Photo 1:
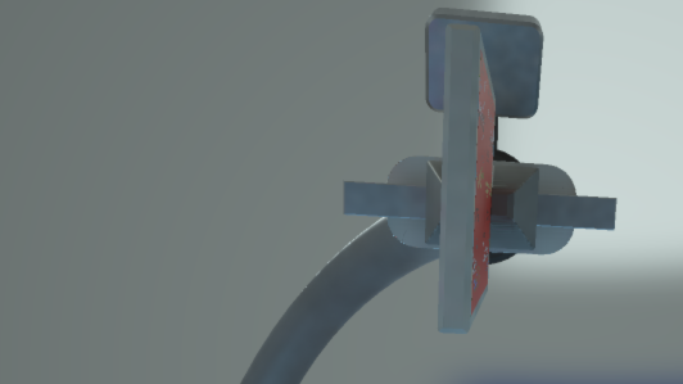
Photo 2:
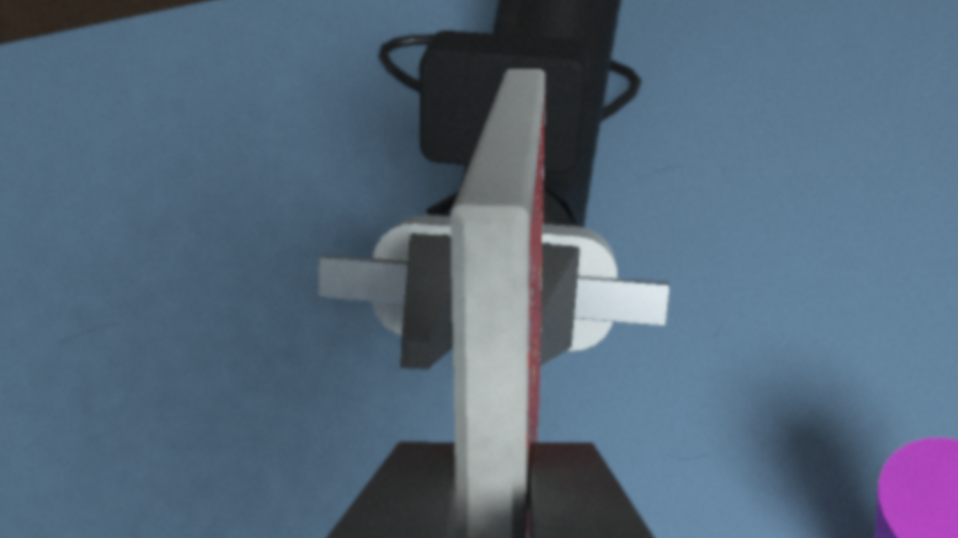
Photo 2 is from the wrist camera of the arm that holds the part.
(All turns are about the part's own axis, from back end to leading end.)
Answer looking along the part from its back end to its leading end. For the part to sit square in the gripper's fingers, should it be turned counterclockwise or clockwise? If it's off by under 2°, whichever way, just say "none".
none

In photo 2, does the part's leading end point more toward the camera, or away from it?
away
